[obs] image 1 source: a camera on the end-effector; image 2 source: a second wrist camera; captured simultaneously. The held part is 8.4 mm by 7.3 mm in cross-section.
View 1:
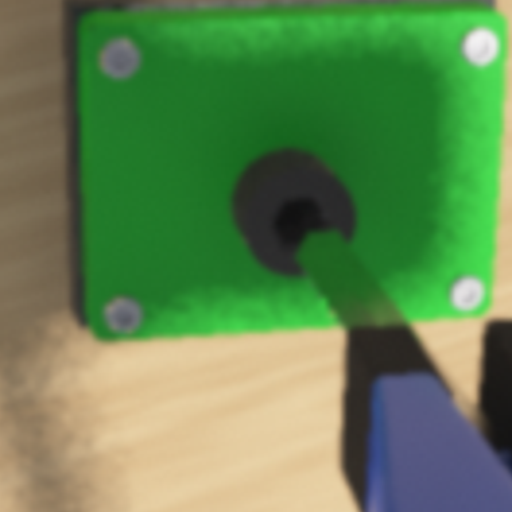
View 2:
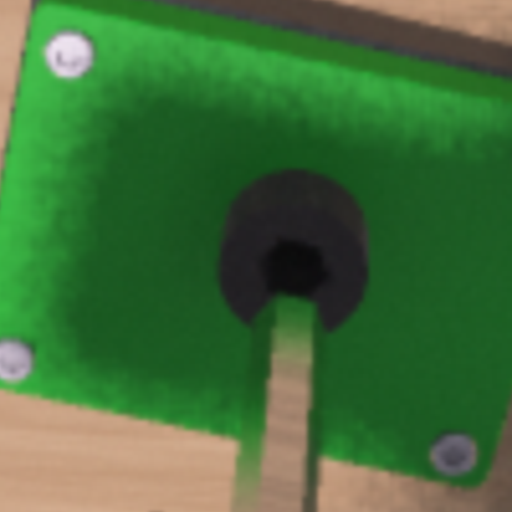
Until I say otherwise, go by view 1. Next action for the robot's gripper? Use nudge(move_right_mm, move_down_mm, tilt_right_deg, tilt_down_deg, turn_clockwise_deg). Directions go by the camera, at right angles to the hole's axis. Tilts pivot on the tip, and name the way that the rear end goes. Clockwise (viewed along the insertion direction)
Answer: nudge(0.0, -0.1, 0, 0, 0)
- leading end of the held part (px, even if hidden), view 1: [322, 254]
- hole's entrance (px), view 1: [300, 223]
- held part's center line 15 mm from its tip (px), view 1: [348, 290]
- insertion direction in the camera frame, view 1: [-0.09, -0.30, 0.95]
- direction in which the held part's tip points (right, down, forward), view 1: [-0.10, -0.29, 0.95]
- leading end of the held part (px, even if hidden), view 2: [289, 324]
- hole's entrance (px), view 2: [292, 273]
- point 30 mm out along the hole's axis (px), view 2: [285, 393]
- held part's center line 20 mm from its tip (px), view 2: [282, 410]
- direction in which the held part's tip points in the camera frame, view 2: [0.05, -0.37, 0.93]
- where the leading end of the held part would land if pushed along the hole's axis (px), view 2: [293, 272]
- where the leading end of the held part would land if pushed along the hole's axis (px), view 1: [300, 224]
